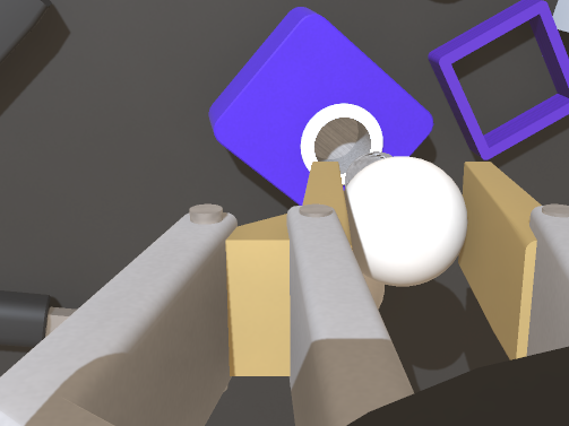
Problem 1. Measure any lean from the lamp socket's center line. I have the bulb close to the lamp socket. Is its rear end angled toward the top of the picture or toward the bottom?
Top

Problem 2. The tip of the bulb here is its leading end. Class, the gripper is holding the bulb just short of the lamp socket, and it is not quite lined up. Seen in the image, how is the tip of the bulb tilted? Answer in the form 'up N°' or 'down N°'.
down 3°

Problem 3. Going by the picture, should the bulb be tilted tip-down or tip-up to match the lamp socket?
tip-up

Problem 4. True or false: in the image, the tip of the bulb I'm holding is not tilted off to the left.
True

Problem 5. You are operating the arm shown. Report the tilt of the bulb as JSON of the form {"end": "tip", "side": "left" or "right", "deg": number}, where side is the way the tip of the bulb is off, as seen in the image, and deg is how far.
{"end": "tip", "side": "right", "deg": 5}

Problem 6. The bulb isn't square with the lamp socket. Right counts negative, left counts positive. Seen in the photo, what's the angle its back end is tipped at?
5°

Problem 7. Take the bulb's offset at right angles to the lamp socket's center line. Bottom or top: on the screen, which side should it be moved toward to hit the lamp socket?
bottom

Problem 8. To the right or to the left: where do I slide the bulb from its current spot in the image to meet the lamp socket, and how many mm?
To the right, 1.2 mm

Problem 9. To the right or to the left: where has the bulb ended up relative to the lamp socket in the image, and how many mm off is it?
To the left, 1.2 mm
